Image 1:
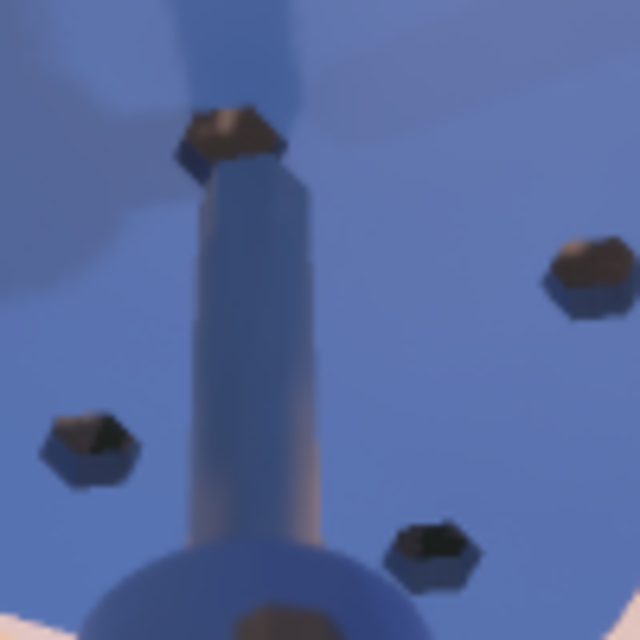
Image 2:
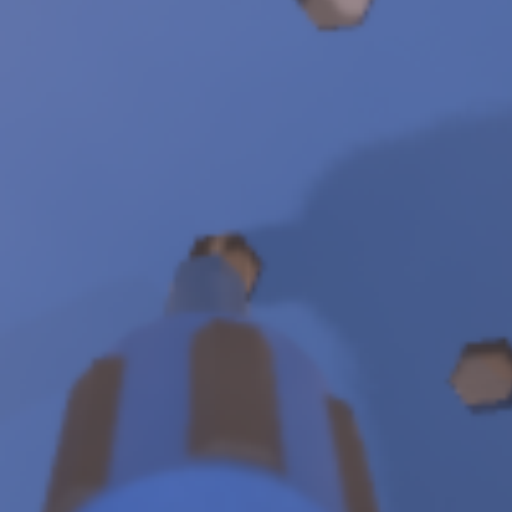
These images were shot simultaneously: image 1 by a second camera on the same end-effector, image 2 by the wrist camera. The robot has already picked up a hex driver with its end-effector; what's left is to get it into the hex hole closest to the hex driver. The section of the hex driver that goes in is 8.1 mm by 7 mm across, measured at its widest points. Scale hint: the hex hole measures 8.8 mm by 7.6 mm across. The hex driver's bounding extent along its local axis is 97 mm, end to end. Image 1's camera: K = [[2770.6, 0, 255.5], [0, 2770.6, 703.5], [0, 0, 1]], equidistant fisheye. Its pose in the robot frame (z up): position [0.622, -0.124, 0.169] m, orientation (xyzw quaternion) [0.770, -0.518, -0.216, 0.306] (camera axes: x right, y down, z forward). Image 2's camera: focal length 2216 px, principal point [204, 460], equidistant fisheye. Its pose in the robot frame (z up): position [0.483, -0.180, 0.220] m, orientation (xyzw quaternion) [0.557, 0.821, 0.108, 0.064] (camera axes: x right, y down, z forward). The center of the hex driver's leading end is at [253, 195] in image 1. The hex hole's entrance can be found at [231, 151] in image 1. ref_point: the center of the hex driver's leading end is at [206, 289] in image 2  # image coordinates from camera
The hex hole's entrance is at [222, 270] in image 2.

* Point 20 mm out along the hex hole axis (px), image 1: [224, 307]
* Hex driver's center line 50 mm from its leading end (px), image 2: [205, 430]
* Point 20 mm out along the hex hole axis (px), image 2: [227, 305]
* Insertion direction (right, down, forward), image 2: [-0.02, -0.25, 0.97]
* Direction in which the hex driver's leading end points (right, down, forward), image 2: [0.00, -0.29, 0.96]
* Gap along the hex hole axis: 7.0 mm
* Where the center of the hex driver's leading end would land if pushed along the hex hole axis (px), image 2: [205, 277]
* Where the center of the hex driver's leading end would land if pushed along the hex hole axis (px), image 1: [255, 143]
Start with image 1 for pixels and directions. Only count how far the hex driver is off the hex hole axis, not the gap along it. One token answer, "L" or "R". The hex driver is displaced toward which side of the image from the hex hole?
R
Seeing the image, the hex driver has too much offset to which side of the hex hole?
The right
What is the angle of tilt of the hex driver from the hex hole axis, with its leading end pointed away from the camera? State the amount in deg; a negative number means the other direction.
3
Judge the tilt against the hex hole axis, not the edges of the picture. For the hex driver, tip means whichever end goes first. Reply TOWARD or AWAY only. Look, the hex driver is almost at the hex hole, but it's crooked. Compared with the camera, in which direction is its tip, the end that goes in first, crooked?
AWAY
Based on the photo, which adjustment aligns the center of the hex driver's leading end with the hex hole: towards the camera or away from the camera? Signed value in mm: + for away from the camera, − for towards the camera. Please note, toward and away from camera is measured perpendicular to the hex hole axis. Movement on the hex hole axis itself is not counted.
0.8
